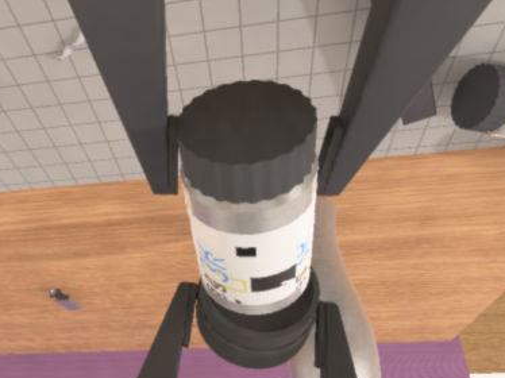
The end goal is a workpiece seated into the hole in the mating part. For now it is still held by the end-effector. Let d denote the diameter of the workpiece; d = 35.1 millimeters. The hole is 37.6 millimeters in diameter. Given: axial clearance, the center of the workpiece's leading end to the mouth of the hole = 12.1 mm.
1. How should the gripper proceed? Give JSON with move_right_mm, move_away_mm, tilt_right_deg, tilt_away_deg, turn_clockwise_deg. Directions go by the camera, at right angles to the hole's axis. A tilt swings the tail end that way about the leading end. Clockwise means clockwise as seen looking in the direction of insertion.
{"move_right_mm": 2.8, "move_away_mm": 3.7, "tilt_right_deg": 9, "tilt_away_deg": -2, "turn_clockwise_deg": 0}
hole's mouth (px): (260, 283)
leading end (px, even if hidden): (254, 272)
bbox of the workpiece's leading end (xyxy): [208, 236, 302, 312]
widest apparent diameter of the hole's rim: 107 px
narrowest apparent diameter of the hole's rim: 89 px
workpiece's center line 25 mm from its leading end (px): (251, 221)
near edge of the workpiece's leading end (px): (244, 311)
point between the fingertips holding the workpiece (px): (244, 189)
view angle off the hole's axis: 32.2°
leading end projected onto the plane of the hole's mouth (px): (250, 290)
